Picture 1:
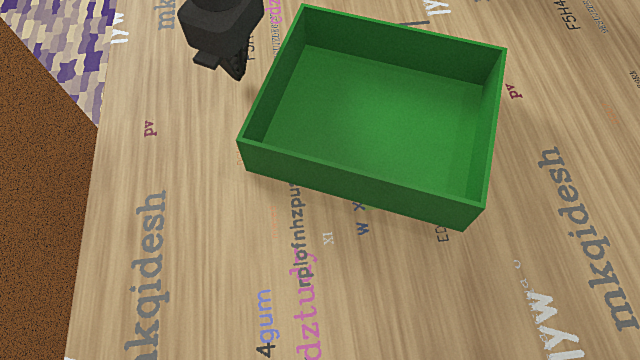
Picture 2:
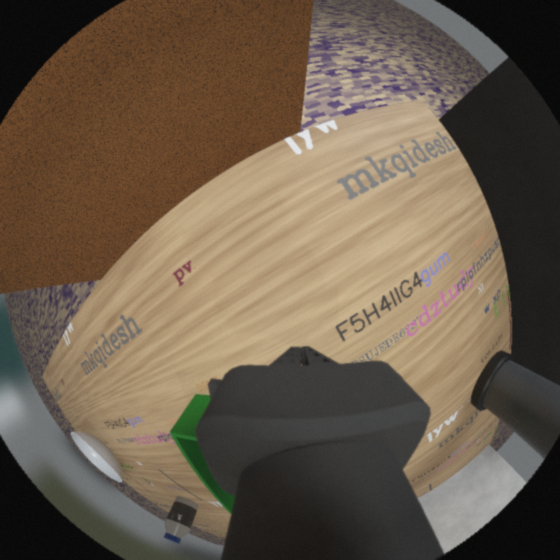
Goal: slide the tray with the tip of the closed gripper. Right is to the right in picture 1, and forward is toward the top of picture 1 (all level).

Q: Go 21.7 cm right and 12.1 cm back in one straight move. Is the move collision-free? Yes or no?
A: No
